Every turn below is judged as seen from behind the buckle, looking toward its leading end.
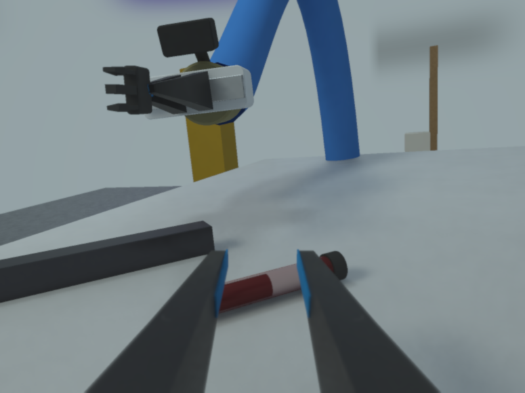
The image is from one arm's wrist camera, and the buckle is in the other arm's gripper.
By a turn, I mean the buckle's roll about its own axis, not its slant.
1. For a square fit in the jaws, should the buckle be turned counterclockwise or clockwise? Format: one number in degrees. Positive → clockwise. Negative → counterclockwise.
6
